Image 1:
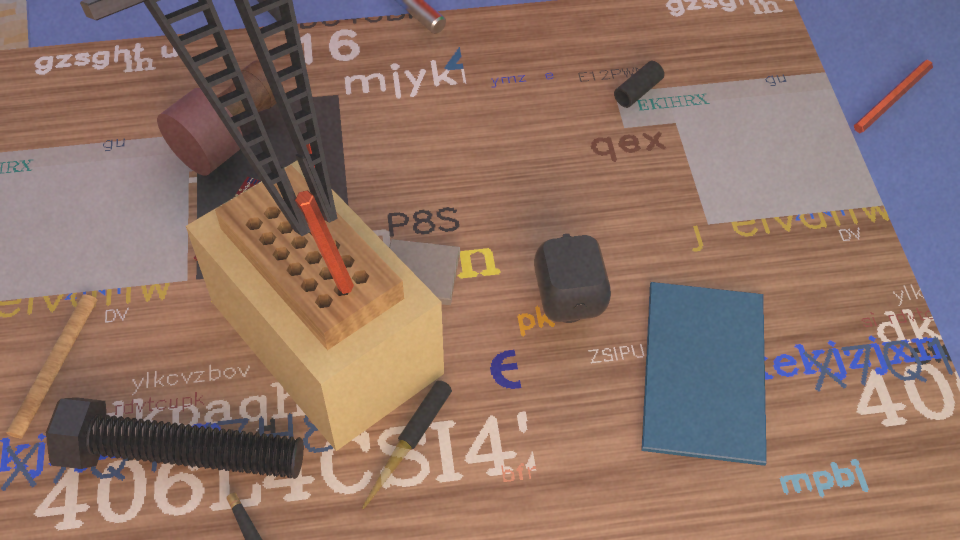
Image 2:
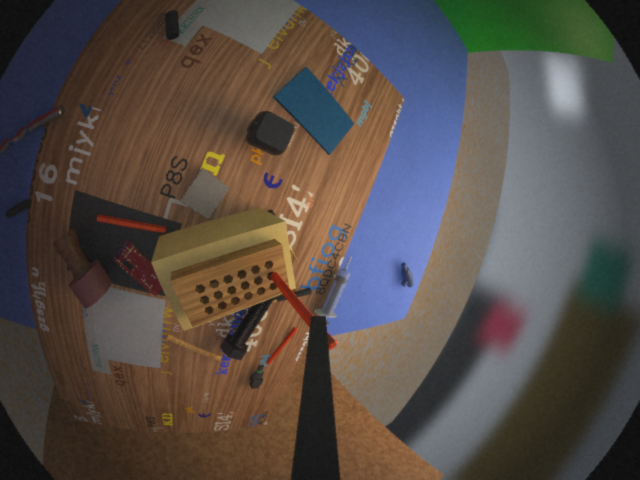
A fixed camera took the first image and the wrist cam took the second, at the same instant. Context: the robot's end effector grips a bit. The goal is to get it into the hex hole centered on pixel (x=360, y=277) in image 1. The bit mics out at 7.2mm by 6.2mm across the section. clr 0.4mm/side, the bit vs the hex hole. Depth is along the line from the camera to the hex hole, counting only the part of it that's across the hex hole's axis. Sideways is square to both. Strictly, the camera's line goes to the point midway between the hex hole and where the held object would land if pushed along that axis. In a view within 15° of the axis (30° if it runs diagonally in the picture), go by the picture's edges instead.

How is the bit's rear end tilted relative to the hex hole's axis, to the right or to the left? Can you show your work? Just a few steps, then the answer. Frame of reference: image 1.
Leading end at (346, 287)
50 mm back along its center line: (319, 231)
If it were straight, that would be at (334, 218)
The difference has a component of 16.7 px to the left
At about 2.49 px/mm, that's 16.7 / 2.49 = 6.7 mm
Its rear end leans asin(6.7 / 50) = 8° that way, so its leading end points to the right
Answer: left

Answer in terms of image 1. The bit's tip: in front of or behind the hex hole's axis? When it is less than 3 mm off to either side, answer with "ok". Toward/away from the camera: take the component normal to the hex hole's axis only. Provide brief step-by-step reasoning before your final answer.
Image 1: leading end at (346, 287), hex hole at (360, 277)
Image 2: leading end at (274, 275), hex hole at (268, 265)
Let g be the gap along the axis, d the offset away from image 1's camera, and s the offset to the right in image 1
s ≈ -7.0 mm
In image 1 it looks -3.6 mm out along the axis: 0.57 g + 0.82 d + 0.01 s = -3.6
In image 2 it looks 8.5 mm out along the axis: 0.53 g - 0.71 d - 0.47 s = 8.5
Solving: g = 2.1 mm, d = -5.8 mm
Answer: in front

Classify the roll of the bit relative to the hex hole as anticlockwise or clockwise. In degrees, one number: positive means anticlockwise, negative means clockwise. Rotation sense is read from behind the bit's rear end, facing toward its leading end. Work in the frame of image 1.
1

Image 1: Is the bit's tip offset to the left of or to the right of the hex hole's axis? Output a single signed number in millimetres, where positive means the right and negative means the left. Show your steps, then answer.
Leading end at (346, 287), hex hole at (360, 277)
Gap along the axis ≈ 2.2 mm
Pushed straight in, it lands at (346, 290)
Its miss has a component of 15.8 px to the left
Scale that way ≈ 2.26 px/mm
Offset = 15.8 / 2.26 = 7.0 mm
Answer: -7.0
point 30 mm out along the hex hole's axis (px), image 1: (354, 237)
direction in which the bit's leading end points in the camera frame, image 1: [0.11, 0.47, 0.88]
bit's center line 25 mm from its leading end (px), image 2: (289, 294)
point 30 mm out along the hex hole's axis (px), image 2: (285, 282)
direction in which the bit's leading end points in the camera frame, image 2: [-0.57, -0.43, 0.70]
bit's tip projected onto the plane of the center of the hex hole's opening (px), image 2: (272, 274)
